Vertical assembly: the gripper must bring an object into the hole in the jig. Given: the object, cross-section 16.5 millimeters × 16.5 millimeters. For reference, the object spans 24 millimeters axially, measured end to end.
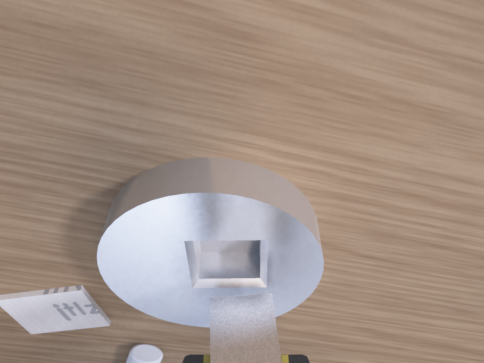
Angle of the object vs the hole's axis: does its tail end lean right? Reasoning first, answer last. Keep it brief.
Leading end at (241, 311)
10 mm back along its center line: (243, 346)
If it were straight, that would be at (240, 346)
The difference has a component of 2.7 px right
At about 3.86 px/mm, that's 2.7 / 3.86 = 0.7 mm
Its tail end leans asin(0.7 / 10) = 4° that way, so its leading end points left
Answer: Yes
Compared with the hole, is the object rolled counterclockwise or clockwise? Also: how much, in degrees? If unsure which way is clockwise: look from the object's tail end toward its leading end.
Clockwise, 1°
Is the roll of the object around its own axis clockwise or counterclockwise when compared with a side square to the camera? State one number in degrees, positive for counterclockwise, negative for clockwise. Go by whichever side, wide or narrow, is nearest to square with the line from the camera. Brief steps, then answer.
Across its leading end, its midline runs from (211, 313) to (270, 309)
Square to the camera, that would run from (211, 313) to (270, 308)
So it's rolled about 2° clockwise
Answer: -2
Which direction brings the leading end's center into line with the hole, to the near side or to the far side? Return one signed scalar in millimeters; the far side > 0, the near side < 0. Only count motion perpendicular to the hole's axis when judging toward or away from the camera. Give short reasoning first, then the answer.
Leading end at (241, 311), hole at (227, 265)
Gap along the axis ≈ 6.8 mm
Pushed straight in, it lands at (241, 289)
Its miss has a component of 23.8 px to the far side
Scale that way ≈ 2.06 px/mm
Offset = 23.8 / 2.06 = 11.6 mm
Answer: -11.6
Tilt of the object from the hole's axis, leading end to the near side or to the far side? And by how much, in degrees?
0°
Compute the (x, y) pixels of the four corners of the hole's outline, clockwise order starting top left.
(192, 245), (260, 244), (260, 283), (198, 284)
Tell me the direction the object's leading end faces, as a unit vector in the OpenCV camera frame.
[-0.07, -0.66, 0.74]
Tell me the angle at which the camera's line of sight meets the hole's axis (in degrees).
54°
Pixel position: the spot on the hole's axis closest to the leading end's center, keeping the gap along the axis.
(227, 287)
